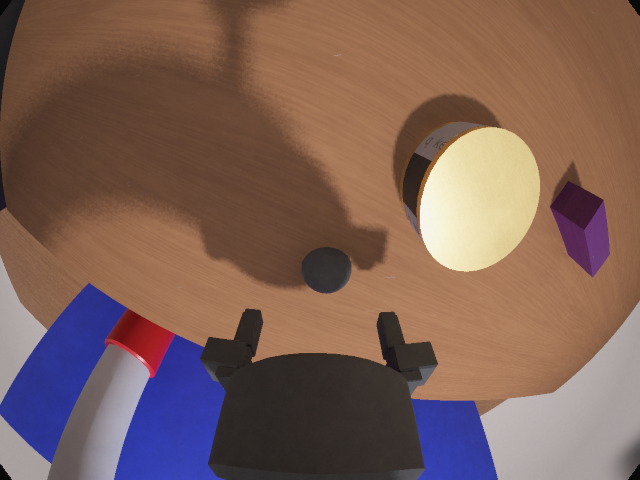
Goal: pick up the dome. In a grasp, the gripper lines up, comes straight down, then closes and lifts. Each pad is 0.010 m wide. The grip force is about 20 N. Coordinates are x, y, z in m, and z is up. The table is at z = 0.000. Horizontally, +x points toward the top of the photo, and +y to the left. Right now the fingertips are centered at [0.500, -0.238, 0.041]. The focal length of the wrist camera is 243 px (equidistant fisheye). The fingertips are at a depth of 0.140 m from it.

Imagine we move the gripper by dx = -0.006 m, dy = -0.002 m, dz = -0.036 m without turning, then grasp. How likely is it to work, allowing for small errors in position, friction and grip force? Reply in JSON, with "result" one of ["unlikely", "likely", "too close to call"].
{"result": "too close to call"}

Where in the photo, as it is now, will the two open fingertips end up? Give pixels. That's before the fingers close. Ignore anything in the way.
[275, 285] and [370, 287]

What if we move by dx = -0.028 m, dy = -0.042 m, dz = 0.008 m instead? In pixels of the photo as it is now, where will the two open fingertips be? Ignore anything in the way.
[329, 355] and [429, 349]

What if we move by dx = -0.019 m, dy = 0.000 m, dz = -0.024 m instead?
[272, 310] and [368, 312]

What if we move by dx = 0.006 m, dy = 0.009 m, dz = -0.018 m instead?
[253, 289] and [361, 292]

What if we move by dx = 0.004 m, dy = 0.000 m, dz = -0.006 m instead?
[263, 304] and [376, 307]
